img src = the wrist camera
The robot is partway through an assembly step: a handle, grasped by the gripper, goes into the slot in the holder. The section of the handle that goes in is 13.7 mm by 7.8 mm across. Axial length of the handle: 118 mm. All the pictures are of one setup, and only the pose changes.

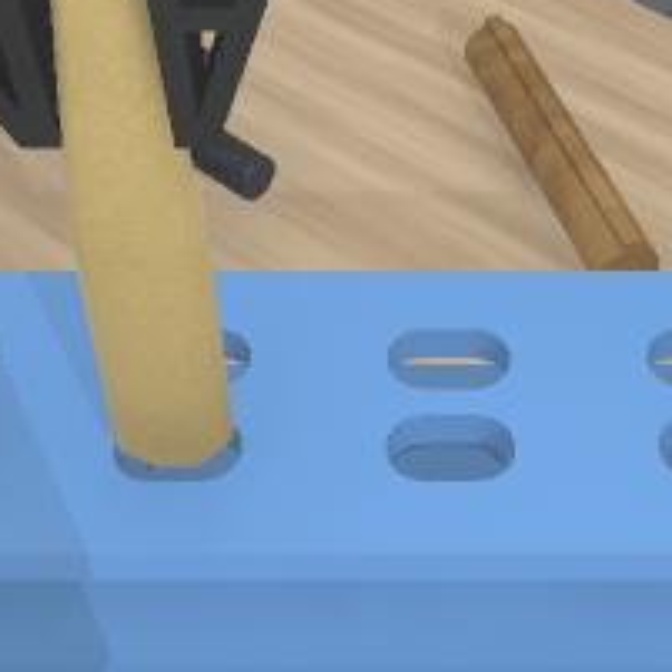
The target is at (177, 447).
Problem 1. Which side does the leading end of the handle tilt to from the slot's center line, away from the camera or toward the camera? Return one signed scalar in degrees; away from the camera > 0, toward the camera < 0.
0
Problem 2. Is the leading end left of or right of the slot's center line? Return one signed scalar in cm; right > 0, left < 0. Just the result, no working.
-0.01
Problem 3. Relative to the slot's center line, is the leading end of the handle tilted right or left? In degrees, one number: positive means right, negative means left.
0
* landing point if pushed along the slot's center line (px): (177, 449)
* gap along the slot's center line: 0.01 cm

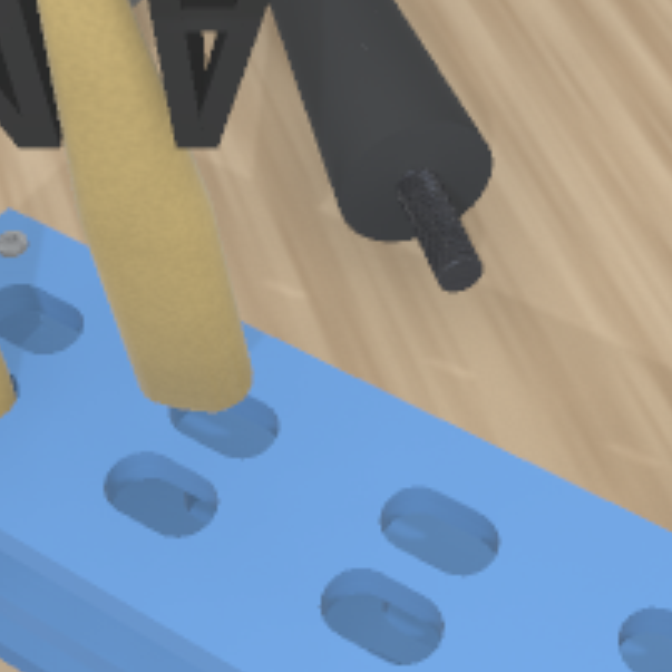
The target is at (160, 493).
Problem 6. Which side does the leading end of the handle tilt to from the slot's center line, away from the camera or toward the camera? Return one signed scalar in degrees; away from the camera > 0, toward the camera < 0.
8
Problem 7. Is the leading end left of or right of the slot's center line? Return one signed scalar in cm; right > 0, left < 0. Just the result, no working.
0.66
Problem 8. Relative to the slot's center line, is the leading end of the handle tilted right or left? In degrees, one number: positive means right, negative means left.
4
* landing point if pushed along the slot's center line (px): (209, 454)
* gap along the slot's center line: 1.24 cm

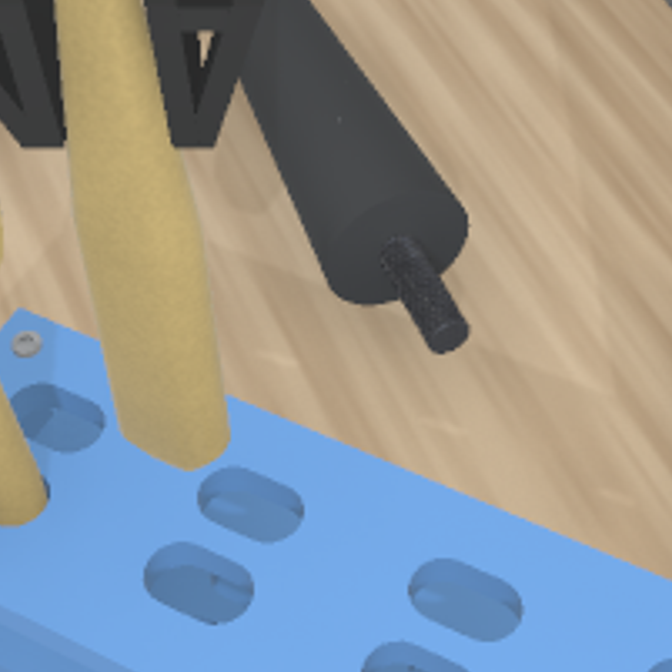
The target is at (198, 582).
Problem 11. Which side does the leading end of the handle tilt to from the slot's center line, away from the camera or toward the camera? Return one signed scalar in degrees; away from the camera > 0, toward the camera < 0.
0
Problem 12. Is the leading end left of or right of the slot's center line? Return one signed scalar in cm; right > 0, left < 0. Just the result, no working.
0.04
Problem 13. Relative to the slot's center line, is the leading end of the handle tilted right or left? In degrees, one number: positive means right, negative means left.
0
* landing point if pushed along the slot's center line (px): (200, 578)
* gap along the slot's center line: 2.87 cm

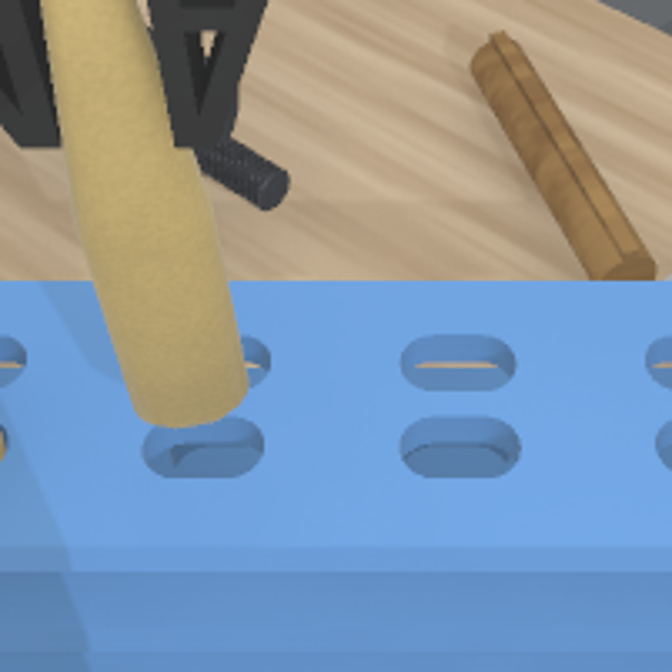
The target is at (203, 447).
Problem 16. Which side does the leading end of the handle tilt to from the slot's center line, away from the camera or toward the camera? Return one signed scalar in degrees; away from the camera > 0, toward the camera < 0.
6
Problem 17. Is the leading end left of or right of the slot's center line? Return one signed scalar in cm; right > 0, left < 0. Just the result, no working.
-0.03
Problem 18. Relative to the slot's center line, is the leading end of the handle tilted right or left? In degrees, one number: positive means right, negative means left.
3
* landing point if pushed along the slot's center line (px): (203, 458)
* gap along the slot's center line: 1.02 cm

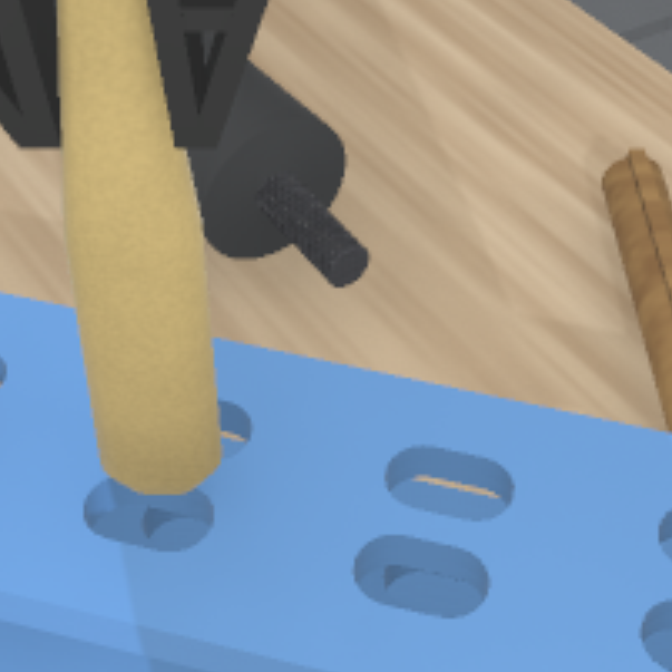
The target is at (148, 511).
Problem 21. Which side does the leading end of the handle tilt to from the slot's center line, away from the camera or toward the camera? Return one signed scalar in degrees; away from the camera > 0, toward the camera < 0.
0
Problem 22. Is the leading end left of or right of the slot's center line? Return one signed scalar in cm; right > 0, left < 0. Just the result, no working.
0.22
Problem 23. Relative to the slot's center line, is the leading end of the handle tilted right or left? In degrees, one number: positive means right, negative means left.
0
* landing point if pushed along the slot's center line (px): (164, 483)
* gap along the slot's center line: 0.11 cm

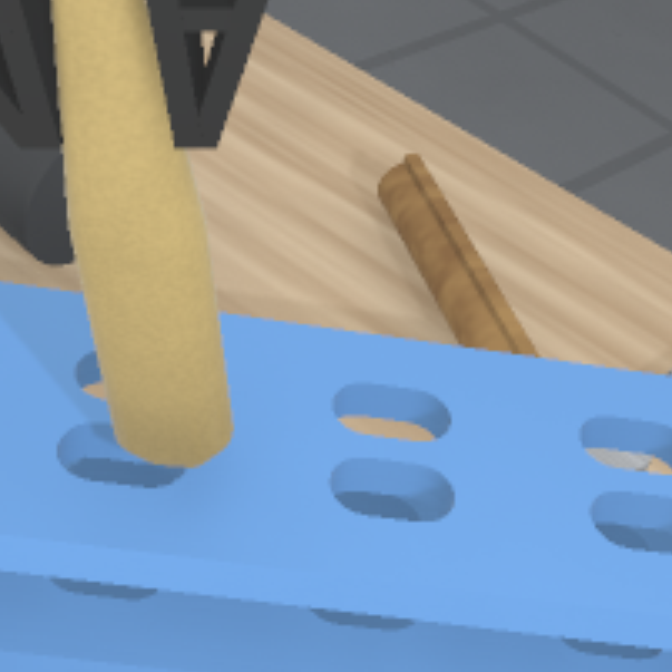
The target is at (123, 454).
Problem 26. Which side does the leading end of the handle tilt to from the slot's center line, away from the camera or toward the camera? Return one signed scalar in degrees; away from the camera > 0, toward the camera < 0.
10
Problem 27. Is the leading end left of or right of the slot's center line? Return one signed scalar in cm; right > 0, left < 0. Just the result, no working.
0.61
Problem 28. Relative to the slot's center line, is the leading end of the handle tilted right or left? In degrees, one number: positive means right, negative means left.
11
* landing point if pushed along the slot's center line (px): (176, 455)
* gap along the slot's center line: 0.11 cm

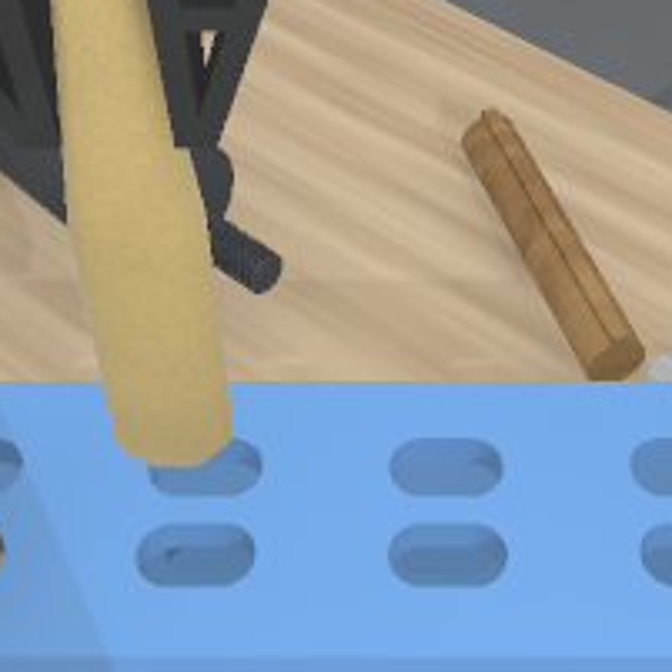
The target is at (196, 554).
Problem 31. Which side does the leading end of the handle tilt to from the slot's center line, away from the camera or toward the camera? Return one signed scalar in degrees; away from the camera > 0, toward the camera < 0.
0
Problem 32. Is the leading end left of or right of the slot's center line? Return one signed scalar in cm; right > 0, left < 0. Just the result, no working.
0.00
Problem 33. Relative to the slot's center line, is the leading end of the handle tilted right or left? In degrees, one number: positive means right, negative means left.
0
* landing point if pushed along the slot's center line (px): (196, 554)
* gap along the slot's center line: 2.27 cm

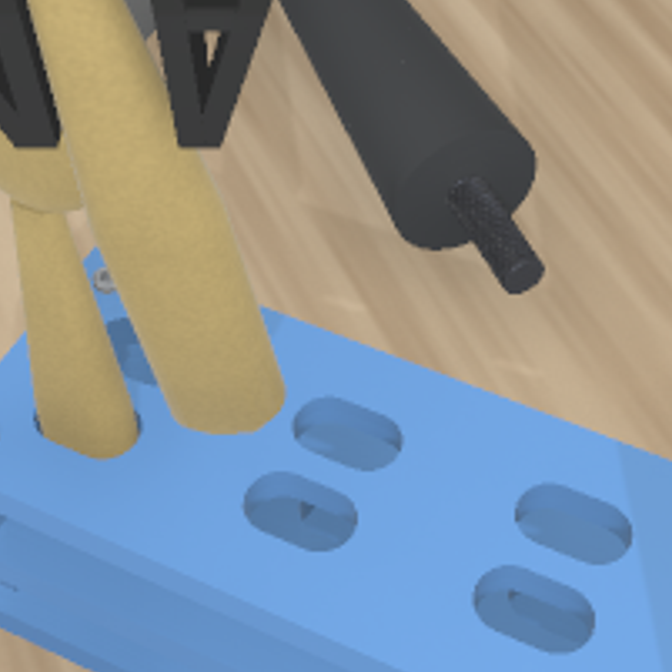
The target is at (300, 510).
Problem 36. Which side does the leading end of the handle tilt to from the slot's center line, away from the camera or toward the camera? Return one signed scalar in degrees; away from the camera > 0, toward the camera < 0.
4
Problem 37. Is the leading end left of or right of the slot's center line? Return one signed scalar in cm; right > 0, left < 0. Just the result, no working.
-0.66
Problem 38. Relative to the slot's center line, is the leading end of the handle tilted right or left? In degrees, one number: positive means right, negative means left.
7
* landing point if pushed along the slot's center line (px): (246, 506)
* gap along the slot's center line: 1.90 cm
